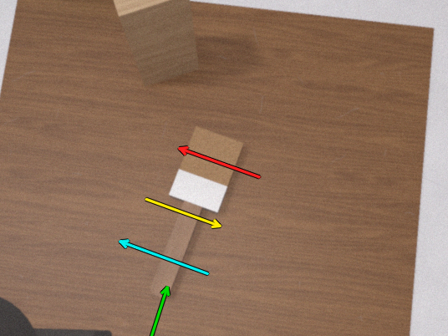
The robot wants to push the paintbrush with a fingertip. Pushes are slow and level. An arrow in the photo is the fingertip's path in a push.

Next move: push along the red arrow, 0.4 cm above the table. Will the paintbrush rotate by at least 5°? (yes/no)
yes
